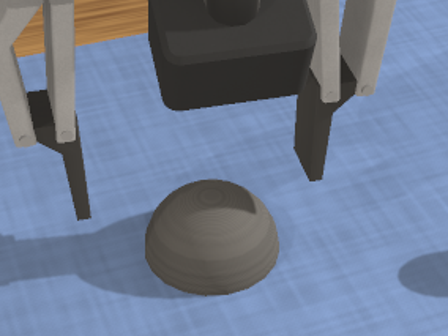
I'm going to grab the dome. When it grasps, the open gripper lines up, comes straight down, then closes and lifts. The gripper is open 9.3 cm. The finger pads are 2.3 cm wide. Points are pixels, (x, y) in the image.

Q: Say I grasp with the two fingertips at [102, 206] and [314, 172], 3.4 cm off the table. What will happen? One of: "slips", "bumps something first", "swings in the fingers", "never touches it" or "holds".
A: never touches it
